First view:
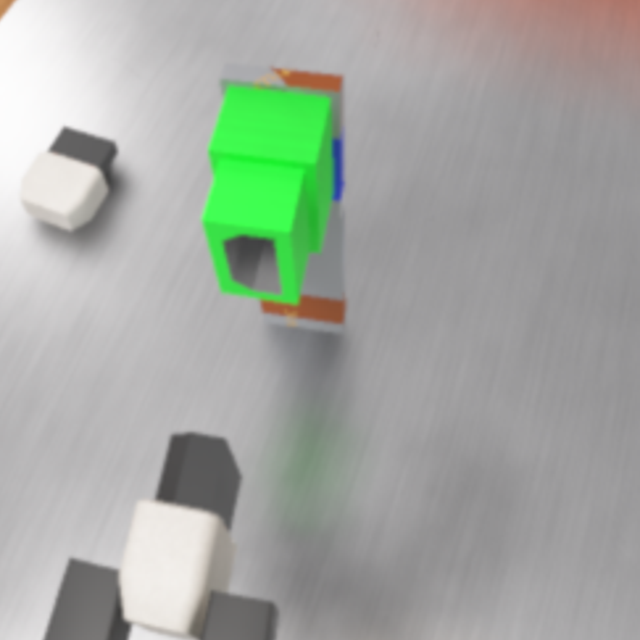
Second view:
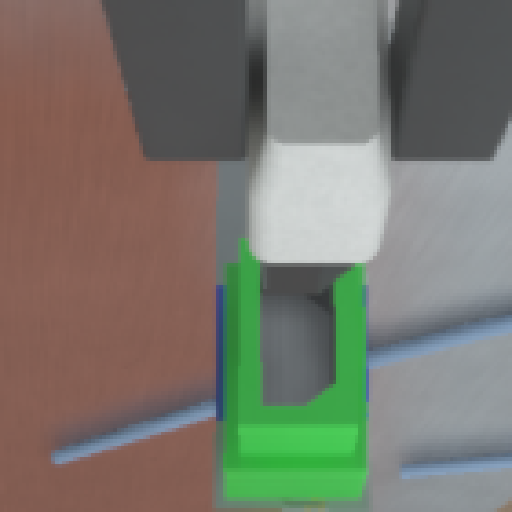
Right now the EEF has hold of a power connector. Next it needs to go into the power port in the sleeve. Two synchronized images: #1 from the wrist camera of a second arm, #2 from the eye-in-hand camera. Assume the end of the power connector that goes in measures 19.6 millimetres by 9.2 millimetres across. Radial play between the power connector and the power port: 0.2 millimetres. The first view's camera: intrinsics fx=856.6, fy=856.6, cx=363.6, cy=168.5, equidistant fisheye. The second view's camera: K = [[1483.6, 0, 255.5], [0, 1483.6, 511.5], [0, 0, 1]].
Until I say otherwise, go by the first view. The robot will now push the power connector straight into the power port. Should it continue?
Yes. It's lined up and straight, so guide it straight in.
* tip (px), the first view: (207,452)
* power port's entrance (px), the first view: (252,264)
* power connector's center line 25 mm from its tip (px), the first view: (172,604)
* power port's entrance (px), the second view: (298,330)
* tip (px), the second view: (308,205)
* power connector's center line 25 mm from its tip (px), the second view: (319,77)
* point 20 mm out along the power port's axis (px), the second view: (303,264)
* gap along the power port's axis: 35.1 mm
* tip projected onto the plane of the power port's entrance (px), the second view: (297,330)
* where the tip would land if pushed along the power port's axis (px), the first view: (252,264)
